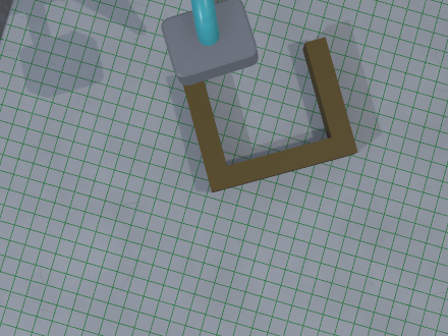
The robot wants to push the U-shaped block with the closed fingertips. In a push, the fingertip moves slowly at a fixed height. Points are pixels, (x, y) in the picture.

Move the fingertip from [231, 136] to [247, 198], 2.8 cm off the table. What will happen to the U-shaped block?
It slides, and turns counterclockwise by about 20° (seen from above).
